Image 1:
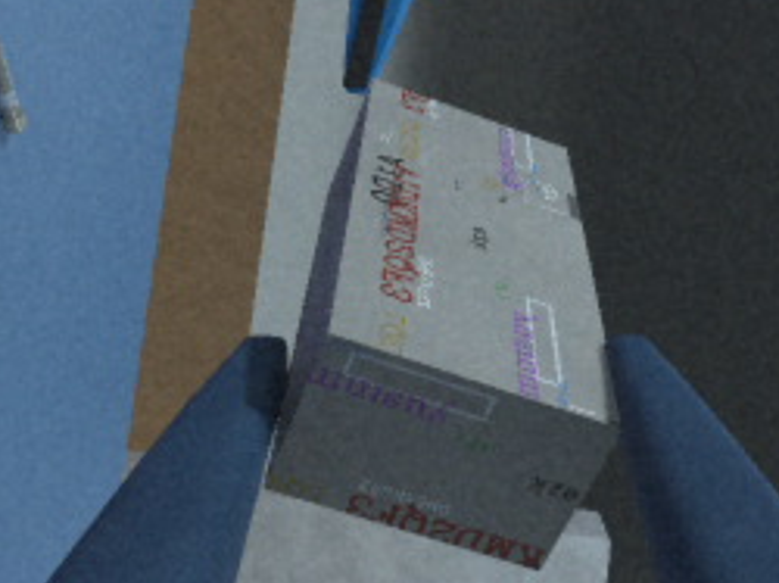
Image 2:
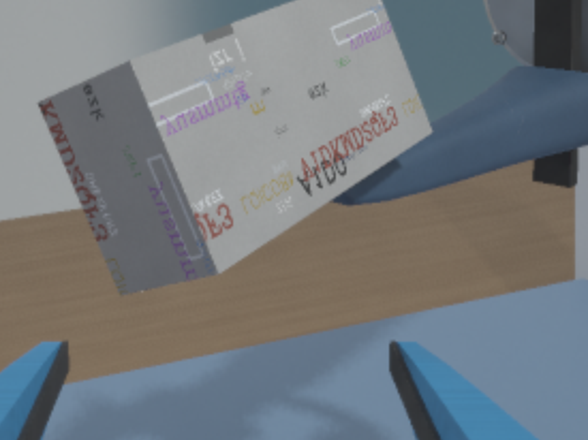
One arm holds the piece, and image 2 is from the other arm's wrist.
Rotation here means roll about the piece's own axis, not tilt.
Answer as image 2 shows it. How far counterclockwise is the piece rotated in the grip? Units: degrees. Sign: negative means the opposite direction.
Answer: 21
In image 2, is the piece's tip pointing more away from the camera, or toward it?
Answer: toward
